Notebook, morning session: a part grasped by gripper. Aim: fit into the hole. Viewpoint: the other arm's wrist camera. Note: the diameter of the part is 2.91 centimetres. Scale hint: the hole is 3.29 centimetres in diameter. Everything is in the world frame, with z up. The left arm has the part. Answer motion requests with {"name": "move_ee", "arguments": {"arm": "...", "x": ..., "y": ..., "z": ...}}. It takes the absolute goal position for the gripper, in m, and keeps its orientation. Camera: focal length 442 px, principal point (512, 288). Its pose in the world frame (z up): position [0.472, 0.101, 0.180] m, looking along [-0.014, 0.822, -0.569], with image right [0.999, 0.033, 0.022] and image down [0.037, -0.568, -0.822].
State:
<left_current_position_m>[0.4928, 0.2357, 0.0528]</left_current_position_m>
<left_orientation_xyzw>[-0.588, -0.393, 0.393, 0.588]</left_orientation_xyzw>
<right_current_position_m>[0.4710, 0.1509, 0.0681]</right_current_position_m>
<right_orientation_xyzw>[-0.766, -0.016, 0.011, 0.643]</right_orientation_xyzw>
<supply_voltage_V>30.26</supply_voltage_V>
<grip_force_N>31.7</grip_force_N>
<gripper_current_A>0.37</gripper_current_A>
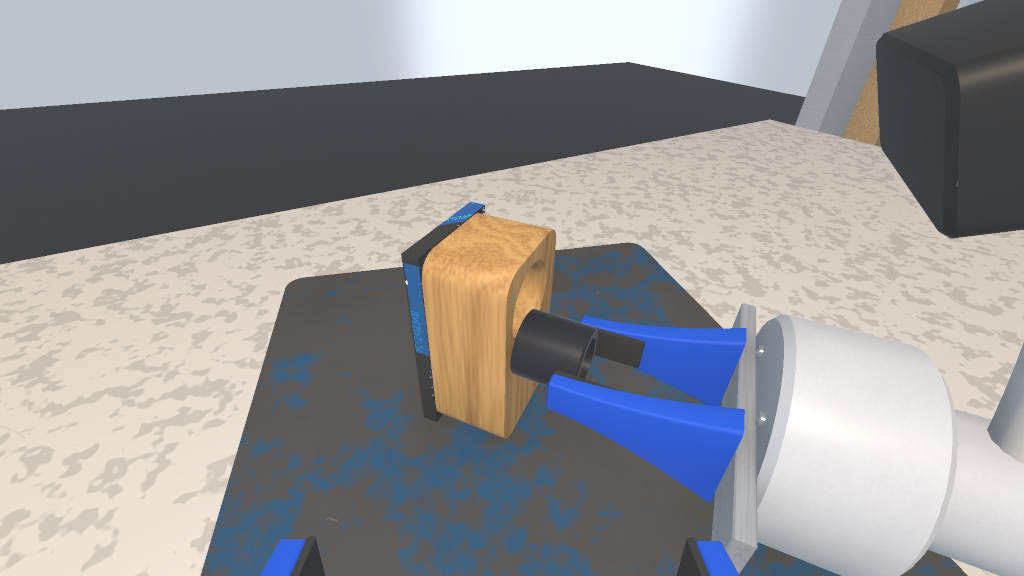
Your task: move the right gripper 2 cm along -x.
{"name": "move_ee", "arguments": {"arm": "right", "x": 0.4510, "y": 0.1509, "z": 0.0681}}
